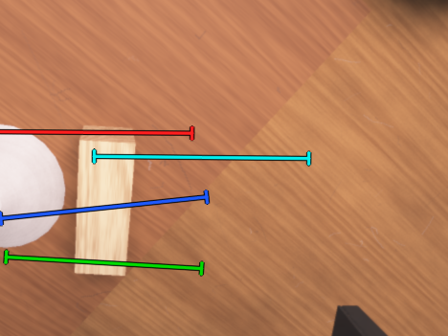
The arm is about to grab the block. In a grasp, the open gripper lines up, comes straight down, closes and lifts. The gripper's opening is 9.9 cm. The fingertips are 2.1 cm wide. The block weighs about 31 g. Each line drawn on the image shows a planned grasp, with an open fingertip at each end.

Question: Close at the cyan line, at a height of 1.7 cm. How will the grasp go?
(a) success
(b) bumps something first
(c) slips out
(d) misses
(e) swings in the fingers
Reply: b
